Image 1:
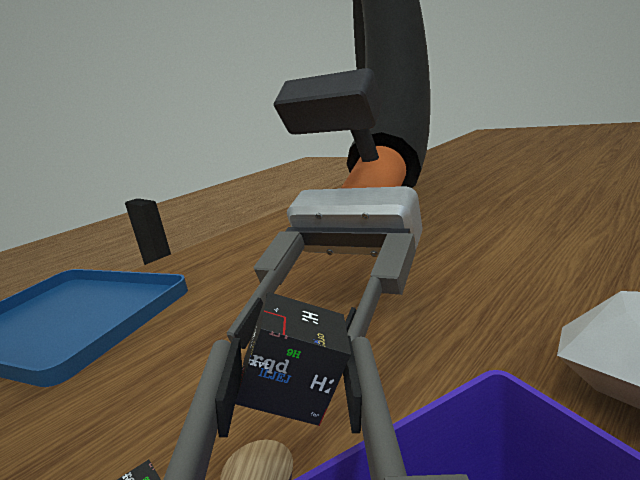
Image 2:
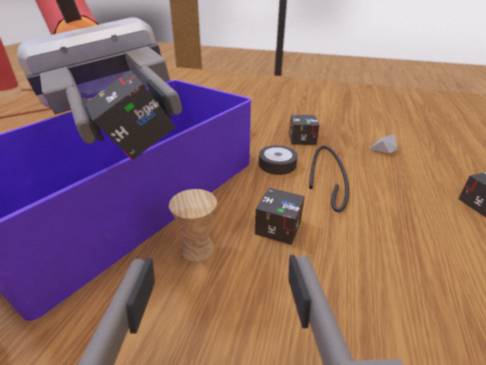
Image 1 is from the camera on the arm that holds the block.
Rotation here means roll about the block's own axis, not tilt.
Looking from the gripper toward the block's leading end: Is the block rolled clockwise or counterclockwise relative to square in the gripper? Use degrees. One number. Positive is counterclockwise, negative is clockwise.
-19.7
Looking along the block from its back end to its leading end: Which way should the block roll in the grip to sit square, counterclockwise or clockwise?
counterclockwise
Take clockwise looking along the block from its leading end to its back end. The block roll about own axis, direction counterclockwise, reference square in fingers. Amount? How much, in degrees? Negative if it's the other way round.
19.7
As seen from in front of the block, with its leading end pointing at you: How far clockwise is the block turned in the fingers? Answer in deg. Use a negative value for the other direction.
-19.7
